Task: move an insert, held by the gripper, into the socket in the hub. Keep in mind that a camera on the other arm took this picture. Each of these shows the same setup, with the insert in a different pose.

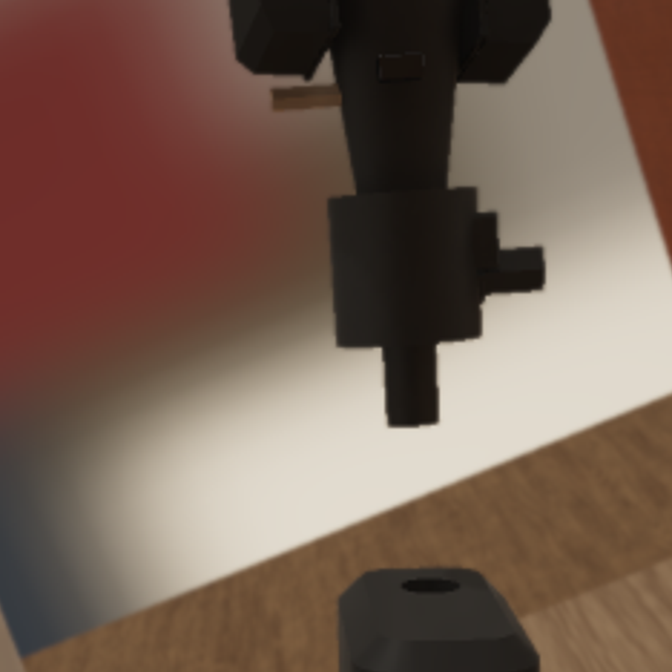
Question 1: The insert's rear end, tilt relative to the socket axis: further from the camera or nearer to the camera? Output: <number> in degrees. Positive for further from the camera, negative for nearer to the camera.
+2.1

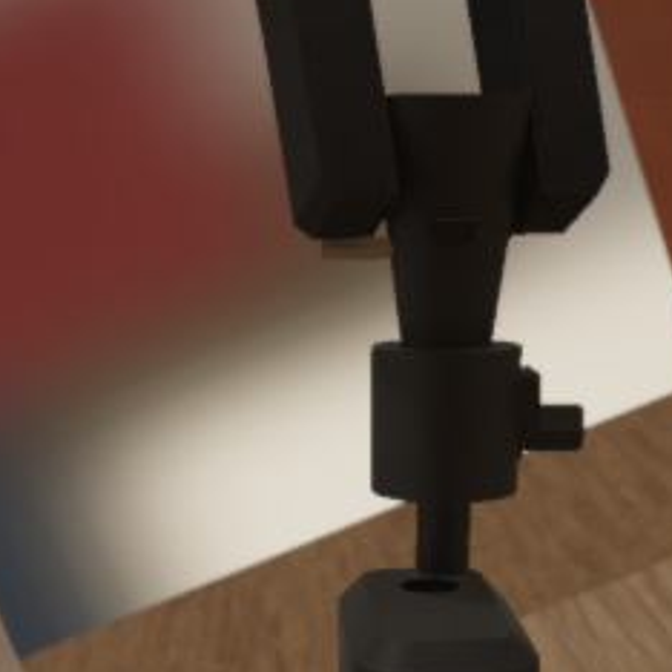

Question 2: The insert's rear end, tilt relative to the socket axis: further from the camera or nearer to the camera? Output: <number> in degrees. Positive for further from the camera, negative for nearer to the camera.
0.0

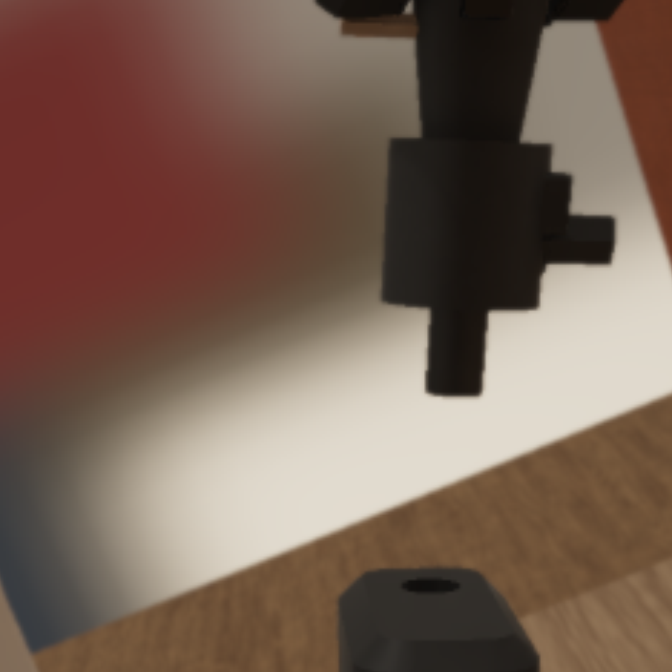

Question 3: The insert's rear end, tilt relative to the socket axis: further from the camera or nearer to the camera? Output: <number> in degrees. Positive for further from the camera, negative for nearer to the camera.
-0.1

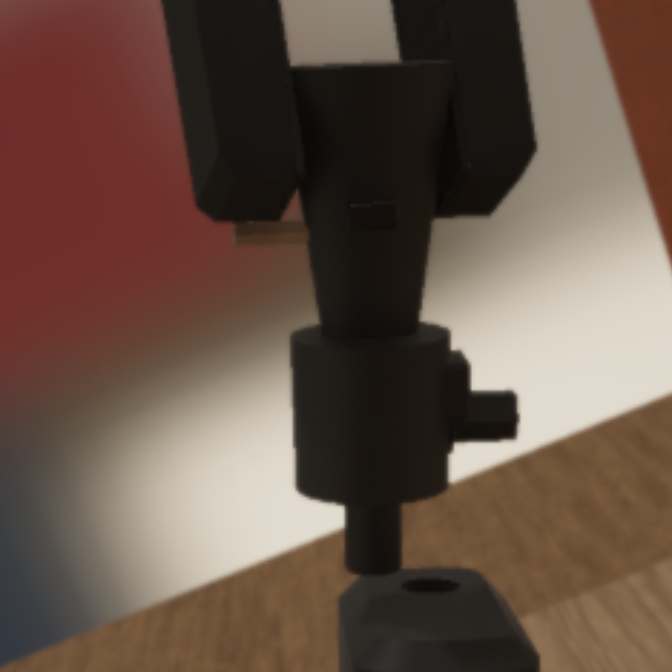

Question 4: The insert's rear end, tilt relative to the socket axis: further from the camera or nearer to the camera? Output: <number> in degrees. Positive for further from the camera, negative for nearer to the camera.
-4.8

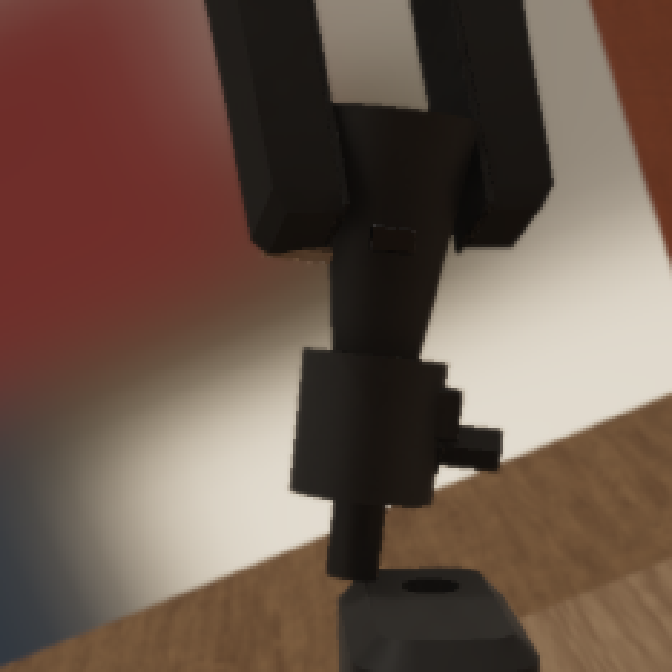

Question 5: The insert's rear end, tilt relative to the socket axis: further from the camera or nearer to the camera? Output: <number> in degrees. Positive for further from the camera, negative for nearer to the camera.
+5.6

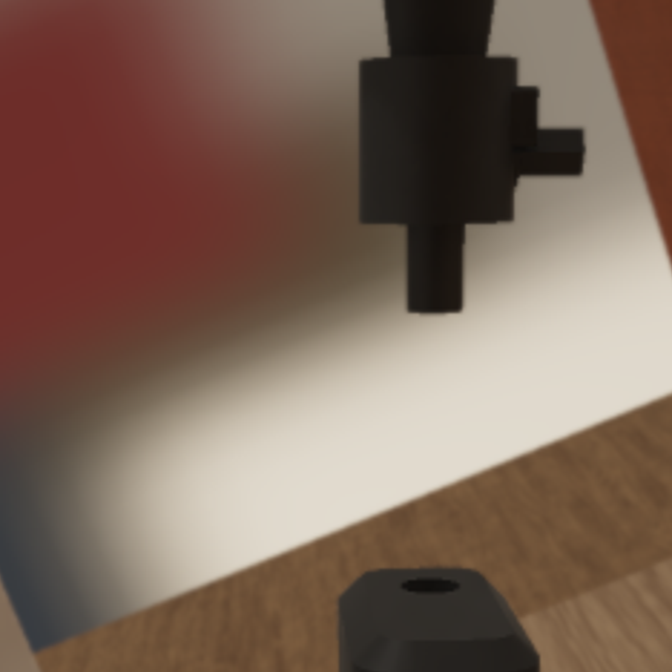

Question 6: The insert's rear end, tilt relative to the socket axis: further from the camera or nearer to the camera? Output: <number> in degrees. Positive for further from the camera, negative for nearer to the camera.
0.0

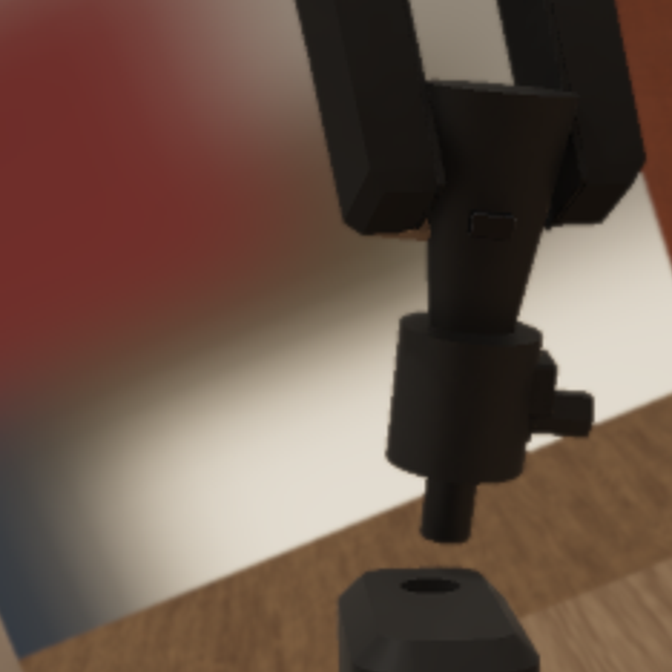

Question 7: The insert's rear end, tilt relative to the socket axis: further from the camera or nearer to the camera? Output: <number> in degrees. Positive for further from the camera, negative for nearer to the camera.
-7.2

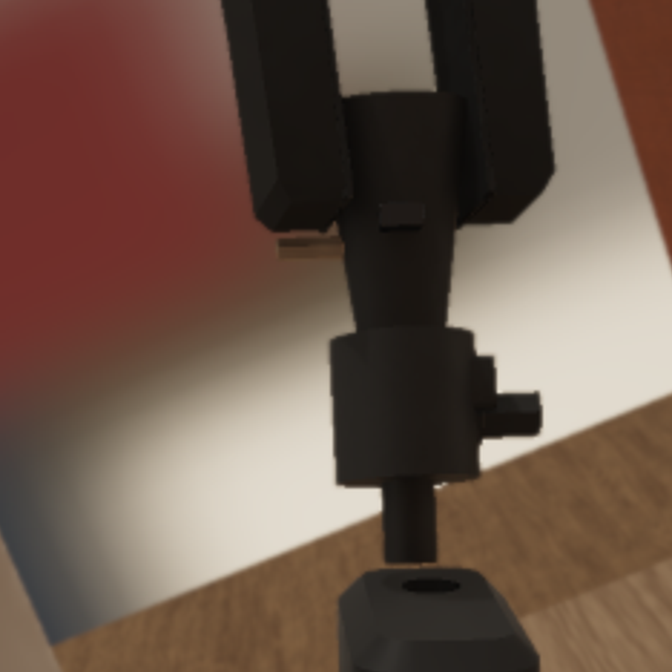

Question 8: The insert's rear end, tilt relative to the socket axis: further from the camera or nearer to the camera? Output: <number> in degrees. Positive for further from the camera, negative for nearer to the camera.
+14.8
